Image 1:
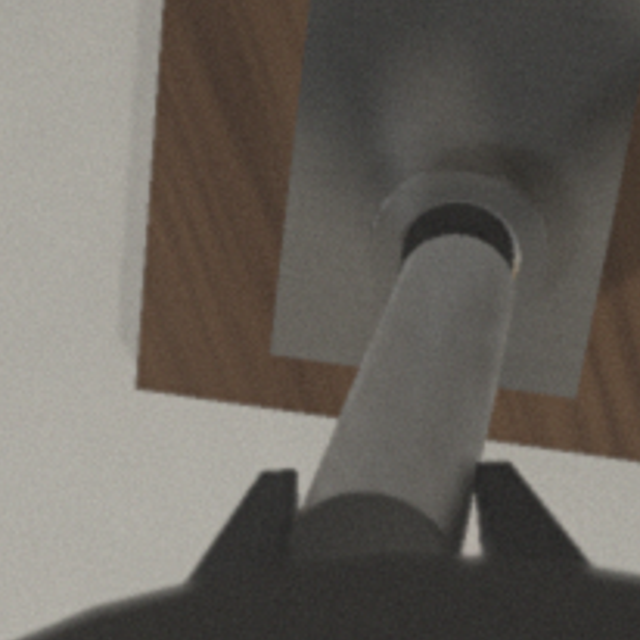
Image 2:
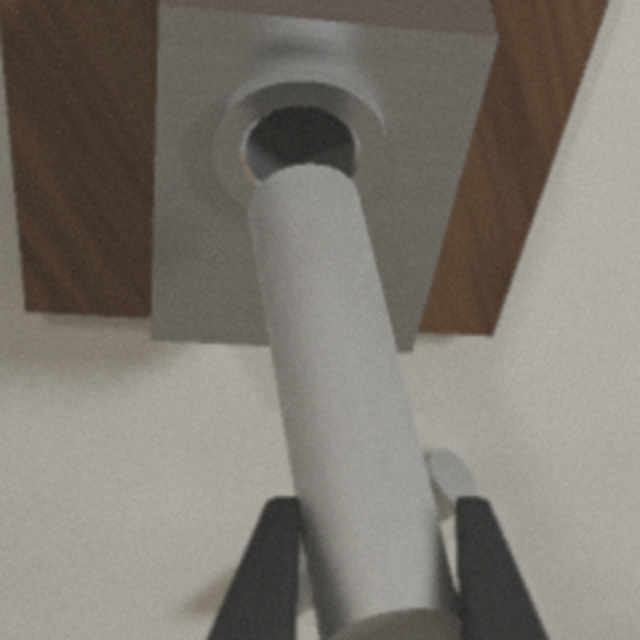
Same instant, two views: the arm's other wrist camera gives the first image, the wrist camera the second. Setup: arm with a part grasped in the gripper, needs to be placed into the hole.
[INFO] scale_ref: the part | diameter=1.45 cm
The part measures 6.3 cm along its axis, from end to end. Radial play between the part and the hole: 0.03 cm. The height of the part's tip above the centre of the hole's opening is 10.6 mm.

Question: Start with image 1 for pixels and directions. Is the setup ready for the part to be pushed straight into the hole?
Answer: No. Tilt the part's rear end 6 degrees right, pivoting on its tip. Then slide it straight in.
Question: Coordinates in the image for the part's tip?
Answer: (456, 290)
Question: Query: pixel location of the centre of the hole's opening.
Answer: (458, 257)
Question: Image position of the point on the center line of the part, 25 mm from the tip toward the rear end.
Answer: (430, 375)
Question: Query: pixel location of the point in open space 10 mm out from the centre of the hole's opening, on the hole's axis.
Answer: (456, 288)
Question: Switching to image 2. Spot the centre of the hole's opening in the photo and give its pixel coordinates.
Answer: (300, 154)
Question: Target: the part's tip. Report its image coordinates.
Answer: (303, 207)
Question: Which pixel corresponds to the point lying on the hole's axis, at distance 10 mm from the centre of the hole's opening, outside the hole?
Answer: (303, 204)
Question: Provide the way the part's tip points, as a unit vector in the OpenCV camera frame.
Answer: [-0.18, -0.79, 0.59]
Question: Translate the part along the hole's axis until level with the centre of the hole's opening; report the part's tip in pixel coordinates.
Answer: (300, 154)
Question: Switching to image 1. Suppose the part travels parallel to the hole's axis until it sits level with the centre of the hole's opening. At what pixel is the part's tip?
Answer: (457, 257)
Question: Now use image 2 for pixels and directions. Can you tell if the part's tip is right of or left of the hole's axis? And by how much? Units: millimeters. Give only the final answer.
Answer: 0 mm
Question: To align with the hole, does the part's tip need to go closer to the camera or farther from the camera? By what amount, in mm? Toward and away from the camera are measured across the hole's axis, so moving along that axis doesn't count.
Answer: 0 mm
